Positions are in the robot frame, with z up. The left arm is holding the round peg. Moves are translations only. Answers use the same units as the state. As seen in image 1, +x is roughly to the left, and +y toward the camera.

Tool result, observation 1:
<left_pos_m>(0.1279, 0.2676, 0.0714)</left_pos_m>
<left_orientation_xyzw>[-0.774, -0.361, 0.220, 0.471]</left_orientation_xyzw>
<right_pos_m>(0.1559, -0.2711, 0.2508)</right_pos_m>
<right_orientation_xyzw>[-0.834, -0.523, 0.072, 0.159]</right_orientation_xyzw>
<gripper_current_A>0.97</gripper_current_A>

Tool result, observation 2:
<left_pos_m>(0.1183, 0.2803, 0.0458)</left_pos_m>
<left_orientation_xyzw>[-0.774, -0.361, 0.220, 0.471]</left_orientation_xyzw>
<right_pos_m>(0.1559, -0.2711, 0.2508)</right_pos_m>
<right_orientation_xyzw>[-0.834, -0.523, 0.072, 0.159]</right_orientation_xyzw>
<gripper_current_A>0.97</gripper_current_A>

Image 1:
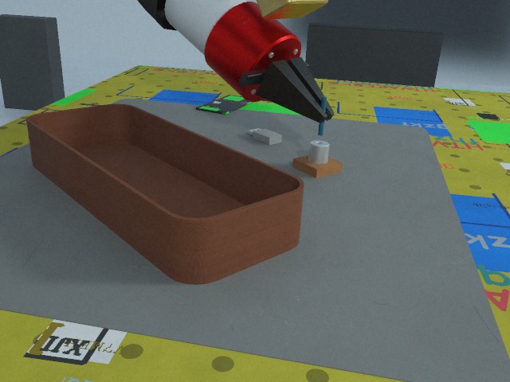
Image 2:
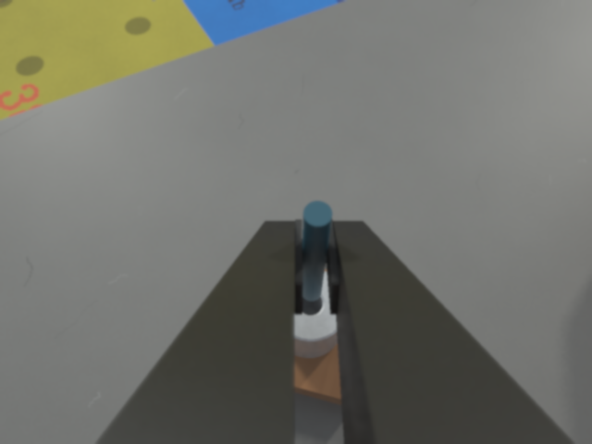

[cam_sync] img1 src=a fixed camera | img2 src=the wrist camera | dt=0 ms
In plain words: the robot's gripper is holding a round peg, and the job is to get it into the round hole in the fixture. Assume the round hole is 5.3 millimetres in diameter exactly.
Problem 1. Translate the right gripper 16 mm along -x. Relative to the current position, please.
(-0.0160, 0.0000, 0.0000)
